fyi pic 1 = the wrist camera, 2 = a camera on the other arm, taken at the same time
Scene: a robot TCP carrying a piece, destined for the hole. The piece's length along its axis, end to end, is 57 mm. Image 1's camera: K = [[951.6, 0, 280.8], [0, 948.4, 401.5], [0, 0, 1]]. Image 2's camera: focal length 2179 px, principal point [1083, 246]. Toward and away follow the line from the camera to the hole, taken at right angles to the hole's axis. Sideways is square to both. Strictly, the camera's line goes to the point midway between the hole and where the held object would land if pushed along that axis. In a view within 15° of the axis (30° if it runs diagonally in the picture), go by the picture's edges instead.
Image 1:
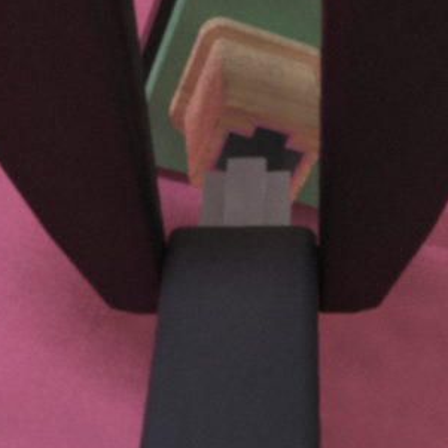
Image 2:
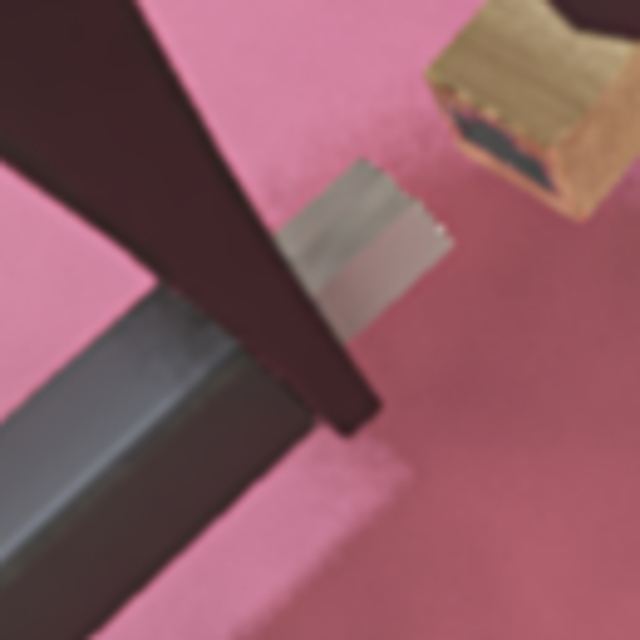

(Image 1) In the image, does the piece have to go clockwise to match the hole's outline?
Yes.

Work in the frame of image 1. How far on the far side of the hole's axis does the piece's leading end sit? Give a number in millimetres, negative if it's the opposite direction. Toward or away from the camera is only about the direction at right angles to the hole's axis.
-3.2

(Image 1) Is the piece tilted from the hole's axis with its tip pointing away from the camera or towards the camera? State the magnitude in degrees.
3° away

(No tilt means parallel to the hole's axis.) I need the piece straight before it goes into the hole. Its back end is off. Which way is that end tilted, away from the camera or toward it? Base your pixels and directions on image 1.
Toward the camera.
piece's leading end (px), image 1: [248, 190]
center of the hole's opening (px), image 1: [258, 160]
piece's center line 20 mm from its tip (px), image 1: [242, 290]
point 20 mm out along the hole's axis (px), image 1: [274, 254]
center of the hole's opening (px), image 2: [502, 150]
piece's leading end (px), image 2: [405, 201]
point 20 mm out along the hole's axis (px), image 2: [369, 306]
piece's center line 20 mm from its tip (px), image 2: [245, 347]
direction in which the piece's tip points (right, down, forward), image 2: [0.64, -0.69, 0.33]
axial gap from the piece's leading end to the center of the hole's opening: 9.9 mm
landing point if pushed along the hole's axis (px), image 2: [471, 125]
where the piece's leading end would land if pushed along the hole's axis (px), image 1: [241, 145]
